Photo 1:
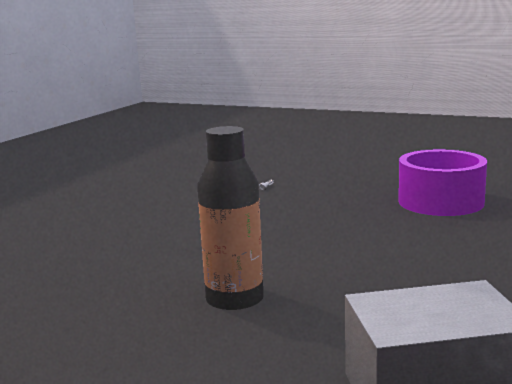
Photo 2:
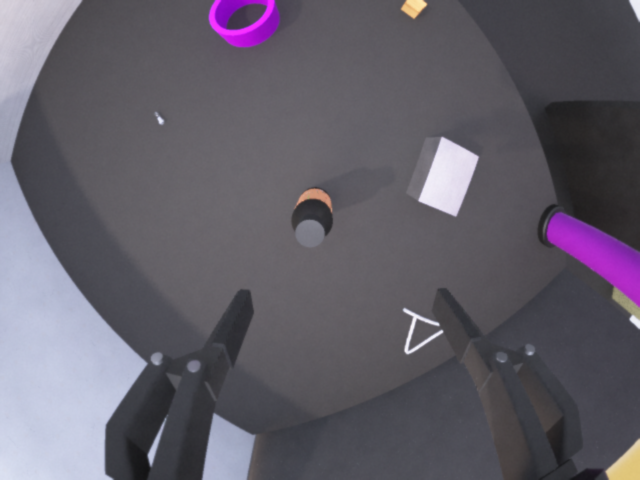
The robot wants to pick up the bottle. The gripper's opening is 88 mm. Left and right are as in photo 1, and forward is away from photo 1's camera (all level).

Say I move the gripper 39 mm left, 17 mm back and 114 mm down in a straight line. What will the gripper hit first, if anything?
Nothing
